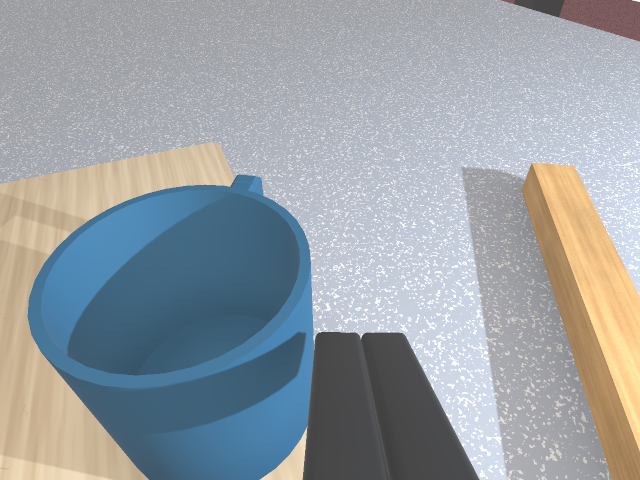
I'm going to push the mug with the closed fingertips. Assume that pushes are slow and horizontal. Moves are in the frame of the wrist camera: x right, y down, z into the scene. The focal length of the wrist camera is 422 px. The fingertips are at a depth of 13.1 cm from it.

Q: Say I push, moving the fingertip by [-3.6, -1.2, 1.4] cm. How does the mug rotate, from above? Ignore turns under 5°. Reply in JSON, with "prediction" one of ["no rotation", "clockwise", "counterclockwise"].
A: {"prediction": "no rotation"}

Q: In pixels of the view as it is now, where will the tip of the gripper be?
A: [251, 308]
